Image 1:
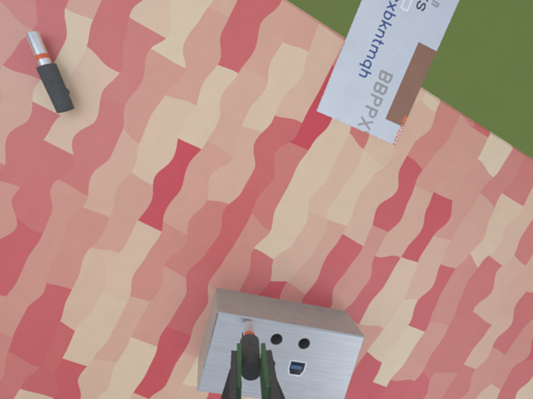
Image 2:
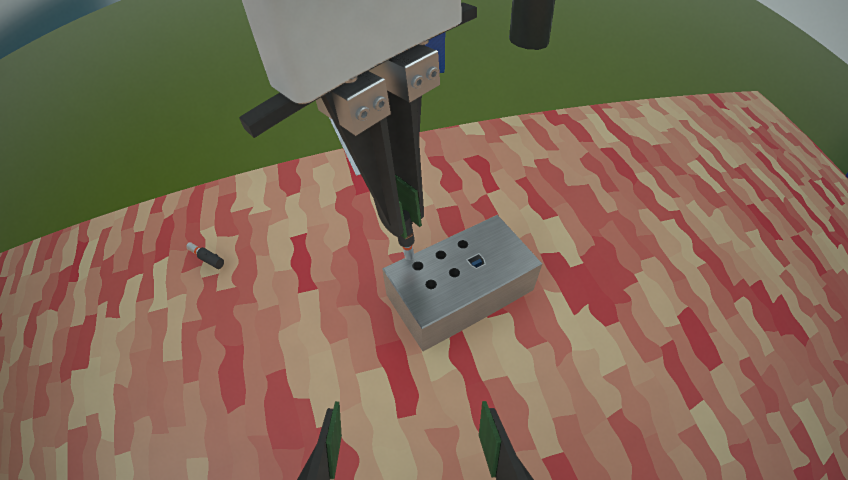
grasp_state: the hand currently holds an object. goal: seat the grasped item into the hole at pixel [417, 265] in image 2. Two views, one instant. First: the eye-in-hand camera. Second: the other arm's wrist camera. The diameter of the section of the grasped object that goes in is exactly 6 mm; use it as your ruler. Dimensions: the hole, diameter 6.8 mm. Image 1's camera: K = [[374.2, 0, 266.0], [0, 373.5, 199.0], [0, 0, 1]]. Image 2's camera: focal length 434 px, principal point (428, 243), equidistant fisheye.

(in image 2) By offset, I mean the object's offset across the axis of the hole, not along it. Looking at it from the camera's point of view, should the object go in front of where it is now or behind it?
front
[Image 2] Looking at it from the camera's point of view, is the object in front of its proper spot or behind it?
behind
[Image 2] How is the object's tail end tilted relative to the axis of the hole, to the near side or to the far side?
Near side
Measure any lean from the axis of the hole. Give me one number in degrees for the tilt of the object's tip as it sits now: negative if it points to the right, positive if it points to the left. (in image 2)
-4°
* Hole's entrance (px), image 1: (248, 334)
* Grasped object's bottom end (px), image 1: (248, 325)
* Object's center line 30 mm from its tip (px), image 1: (250, 360)
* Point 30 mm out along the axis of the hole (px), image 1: (254, 370)
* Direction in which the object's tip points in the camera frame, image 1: [-0.07, -0.19, 0.98]
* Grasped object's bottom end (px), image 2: (409, 256)
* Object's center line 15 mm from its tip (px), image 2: (406, 241)
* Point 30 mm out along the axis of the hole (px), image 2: (416, 233)
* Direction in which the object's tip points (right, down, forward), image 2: [0.07, 0.58, 0.81]
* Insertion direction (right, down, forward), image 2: [0.01, 0.63, 0.78]
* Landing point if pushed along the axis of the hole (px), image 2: (409, 259)
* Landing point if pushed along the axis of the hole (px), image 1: (248, 322)
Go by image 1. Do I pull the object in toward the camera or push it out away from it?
Push it out away from the camera, 7.1 mm.
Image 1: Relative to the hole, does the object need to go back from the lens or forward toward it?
Back from the lens, 7.1 mm.
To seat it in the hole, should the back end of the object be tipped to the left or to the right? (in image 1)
right
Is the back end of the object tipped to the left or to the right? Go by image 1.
left
